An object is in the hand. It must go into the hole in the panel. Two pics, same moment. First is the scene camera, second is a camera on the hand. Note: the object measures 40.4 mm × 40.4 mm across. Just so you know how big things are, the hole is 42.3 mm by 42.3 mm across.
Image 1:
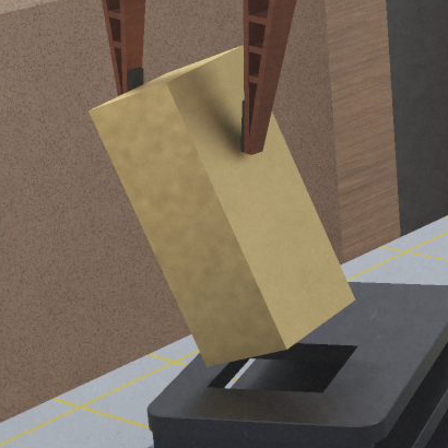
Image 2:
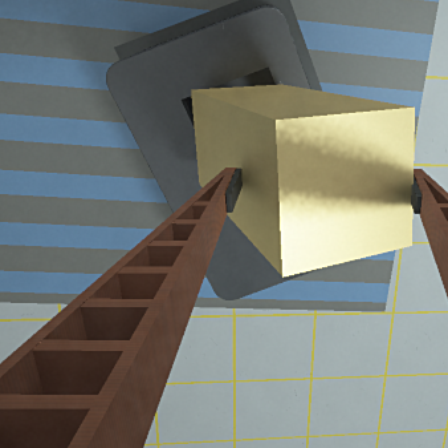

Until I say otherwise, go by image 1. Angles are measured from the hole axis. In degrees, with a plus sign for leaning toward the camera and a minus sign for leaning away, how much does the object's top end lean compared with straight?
-9°
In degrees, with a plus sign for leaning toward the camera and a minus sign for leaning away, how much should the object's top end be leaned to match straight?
+9°
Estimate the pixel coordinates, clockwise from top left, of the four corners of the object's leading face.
(206, 367), (276, 318), (355, 299), (286, 349)
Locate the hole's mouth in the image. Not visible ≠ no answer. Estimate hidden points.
(284, 366)
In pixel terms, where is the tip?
(281, 333)
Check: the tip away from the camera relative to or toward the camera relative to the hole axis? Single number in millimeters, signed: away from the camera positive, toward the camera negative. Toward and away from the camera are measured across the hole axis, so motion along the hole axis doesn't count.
0.0
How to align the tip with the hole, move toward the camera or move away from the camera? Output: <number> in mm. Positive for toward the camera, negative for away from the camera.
0.0
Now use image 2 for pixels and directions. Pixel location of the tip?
(241, 133)
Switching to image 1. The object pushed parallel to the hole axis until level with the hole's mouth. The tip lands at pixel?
(284, 366)
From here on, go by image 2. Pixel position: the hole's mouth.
(243, 125)
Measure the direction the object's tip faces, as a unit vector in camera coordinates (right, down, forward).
[-0.45, -0.20, 0.87]
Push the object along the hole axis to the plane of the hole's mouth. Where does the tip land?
(242, 125)
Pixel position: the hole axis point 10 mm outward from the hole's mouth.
(241, 131)
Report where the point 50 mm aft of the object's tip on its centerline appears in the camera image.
(283, 154)
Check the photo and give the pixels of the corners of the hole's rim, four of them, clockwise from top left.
(180, 99), (268, 66), (301, 150), (219, 181)
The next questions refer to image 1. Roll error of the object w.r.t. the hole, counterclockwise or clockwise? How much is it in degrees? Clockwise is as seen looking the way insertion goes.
clockwise, 20 degrees
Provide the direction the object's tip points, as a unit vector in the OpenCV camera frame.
[0.38, 0.91, 0.18]
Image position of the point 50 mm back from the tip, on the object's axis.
(223, 205)
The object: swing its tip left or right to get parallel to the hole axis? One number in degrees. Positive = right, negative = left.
-19
